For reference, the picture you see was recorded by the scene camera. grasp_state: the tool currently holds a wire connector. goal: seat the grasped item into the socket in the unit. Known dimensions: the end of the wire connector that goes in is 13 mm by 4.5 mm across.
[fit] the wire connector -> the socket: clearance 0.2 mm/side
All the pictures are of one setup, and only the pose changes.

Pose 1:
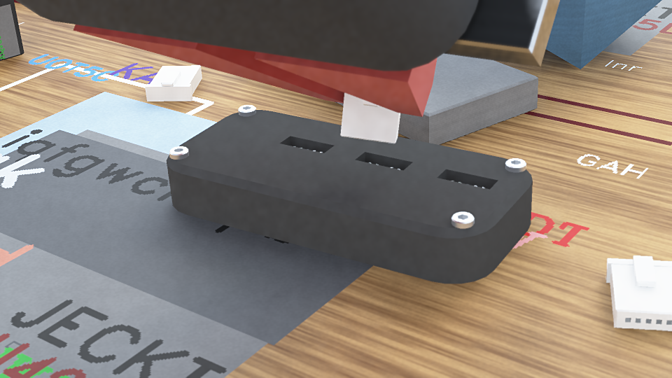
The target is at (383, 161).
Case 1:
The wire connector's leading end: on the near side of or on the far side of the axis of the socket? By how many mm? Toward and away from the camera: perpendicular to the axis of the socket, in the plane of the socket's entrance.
6 mm to the near side
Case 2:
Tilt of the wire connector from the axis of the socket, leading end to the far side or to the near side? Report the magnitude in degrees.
6 degrees to the near side
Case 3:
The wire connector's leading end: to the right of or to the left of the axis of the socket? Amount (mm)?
3 mm left
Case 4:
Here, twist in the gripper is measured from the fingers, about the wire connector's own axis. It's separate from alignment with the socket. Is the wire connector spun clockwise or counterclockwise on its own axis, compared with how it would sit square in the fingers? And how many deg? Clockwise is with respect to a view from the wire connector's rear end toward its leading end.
22 degrees counterclockwise

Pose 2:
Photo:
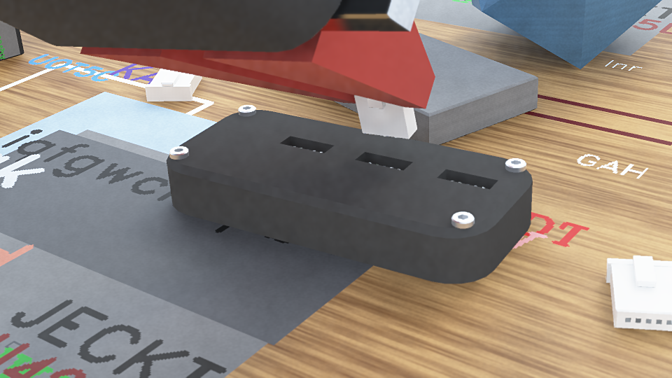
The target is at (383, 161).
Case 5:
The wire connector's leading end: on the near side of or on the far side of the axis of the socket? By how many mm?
3 mm to the far side
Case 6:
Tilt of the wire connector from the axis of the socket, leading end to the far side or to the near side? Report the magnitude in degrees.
6 degrees to the far side
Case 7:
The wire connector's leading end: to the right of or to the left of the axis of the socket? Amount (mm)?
2 mm right
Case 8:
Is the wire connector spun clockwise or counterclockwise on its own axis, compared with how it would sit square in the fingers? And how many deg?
11 degrees counterclockwise

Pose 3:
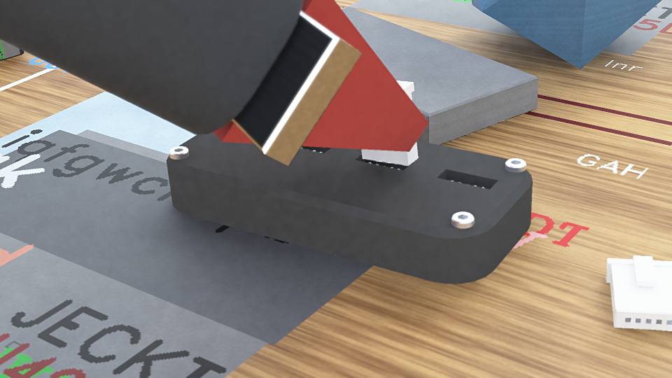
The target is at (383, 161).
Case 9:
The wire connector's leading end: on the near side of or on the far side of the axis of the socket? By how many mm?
4 mm to the near side
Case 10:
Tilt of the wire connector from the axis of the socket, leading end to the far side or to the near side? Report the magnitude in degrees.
2 degrees to the near side
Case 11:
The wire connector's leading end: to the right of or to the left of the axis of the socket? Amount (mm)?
2 mm right
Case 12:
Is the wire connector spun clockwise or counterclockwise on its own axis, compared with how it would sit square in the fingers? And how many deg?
29 degrees counterclockwise

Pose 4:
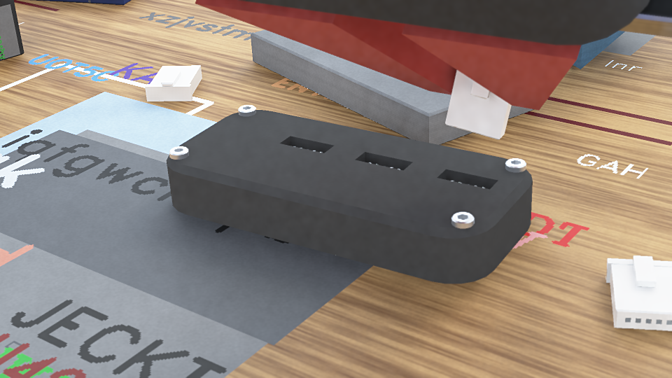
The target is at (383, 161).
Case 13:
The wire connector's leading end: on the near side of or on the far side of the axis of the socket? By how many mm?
10 mm to the near side
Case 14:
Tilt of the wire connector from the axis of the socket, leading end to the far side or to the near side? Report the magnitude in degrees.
6 degrees to the near side
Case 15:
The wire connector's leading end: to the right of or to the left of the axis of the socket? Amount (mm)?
21 mm right
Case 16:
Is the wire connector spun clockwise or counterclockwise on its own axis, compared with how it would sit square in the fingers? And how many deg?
9 degrees counterclockwise

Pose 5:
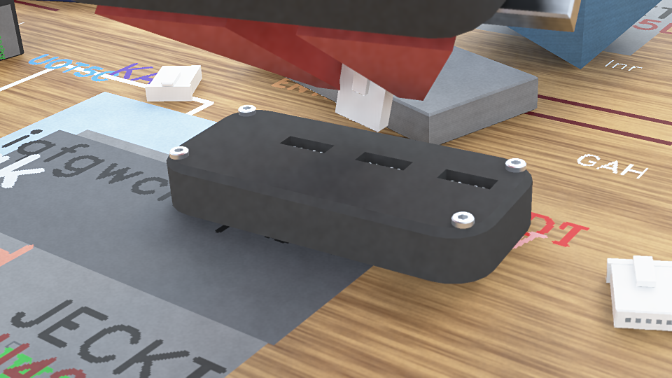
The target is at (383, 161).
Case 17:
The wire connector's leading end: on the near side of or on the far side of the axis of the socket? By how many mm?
9 mm to the far side
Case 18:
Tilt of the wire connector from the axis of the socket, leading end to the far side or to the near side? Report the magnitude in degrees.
6 degrees to the far side
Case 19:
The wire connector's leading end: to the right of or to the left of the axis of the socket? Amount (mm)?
5 mm left
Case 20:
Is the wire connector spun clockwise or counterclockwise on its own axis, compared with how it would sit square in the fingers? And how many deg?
10 degrees clockwise

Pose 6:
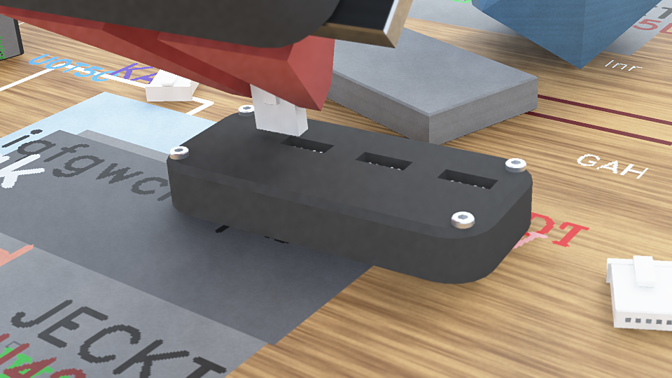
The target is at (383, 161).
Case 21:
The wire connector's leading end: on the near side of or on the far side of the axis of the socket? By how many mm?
18 mm to the far side
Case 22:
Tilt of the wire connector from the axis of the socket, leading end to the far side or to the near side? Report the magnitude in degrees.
3 degrees to the far side
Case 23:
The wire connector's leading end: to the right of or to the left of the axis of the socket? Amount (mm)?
25 mm left
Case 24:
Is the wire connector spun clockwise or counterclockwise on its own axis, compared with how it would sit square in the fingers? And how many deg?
0 degrees

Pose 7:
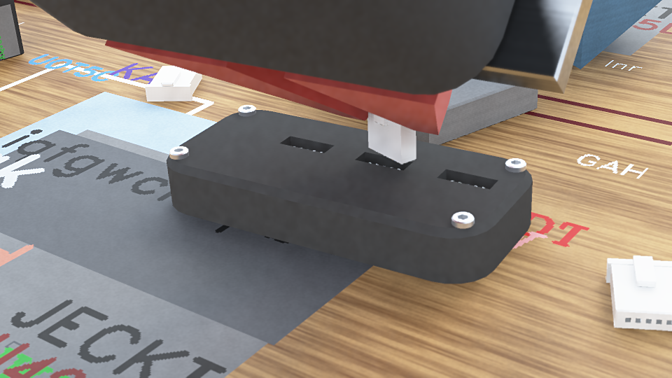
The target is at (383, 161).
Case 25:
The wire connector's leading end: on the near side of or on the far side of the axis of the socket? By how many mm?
1 mm to the near side
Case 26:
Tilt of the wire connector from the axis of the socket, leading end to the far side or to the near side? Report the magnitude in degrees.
2 degrees to the near side
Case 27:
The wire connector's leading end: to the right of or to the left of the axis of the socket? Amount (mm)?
2 mm right
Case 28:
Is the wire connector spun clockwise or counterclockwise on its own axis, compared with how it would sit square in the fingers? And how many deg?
24 degrees clockwise
